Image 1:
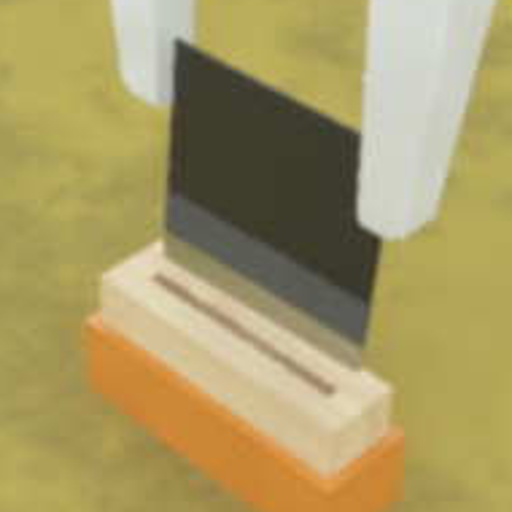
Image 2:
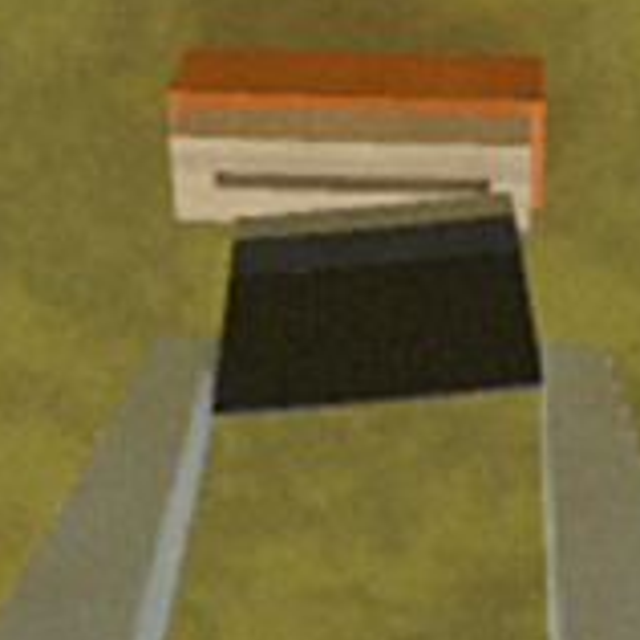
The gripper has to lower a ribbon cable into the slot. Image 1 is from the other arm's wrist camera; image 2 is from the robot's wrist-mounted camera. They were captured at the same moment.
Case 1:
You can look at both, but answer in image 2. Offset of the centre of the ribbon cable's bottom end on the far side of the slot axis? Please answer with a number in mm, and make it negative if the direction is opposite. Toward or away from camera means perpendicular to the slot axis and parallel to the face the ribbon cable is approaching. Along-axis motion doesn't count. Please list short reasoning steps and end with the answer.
Image 2: leading end at (373, 208), slot at (349, 185)
Image 1: leading end at (258, 311), slot at (240, 330)
Let g be the gap along the axis, d the offset away from image 2's camera, and s the offset to the right in image 2
s ≈ 2.6 mm
In image 2 it looks 1.9 mm out along the axis: 0.52 g + 0.85 d - 0.01 s = 1.9
In image 1 it looks 2.1 mm out along the axis: 0.75 g - 0.42 d - 0.52 s = 2.1
Solving: g = 4.4 mm, d = -0.4 mm
So: -0.4
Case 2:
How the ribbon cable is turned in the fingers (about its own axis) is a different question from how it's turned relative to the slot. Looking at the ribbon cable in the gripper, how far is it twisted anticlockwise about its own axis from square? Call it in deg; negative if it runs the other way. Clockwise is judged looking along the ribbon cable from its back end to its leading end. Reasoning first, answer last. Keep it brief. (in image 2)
Across its leading end, its midline runs from (240, 220) to (508, 194)
Square in the fingers, that would run from (238, 209) to (508, 205)
So it's rolled about 6° anticlockwise
So: 6
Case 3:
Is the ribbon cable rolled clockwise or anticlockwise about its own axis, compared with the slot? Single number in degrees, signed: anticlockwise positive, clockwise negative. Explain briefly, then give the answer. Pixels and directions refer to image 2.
Across its leading end, its midline runs from (240, 220) to (508, 194)
Matched to the slot, that would run from (238, 209) to (508, 205)
So it's rolled about 6° anticlockwise
So: 6
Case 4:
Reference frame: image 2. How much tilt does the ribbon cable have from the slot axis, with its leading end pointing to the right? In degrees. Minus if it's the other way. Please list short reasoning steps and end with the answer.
Leading end at (373, 208)
20 mm back along its center line: (375, 331)
If it were straight, that would be at (358, 330)
The difference has a component of 17.0 px to the right
At about 11.71 px/mm, that's 17.0 / 11.71 = 1.5 mm
Its back end leans asin(1.5 / 20) = 4° that way, so its leading end points to the left
So: -4
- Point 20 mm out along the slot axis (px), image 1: (243, 186)
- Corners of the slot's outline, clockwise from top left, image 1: (148, 276), (159, 270), (339, 388), (328, 396)
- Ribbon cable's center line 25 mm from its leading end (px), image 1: (277, 129)
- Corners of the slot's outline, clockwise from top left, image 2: (211, 172), (490, 180), (489, 195), (212, 187)
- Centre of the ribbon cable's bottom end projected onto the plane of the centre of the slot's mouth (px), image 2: (376, 185)
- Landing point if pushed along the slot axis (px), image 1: (257, 341)
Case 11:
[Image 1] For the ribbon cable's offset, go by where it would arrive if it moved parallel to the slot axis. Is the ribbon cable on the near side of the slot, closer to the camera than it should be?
Yes
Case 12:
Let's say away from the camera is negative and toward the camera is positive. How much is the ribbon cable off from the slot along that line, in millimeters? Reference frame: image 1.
+1.8 mm
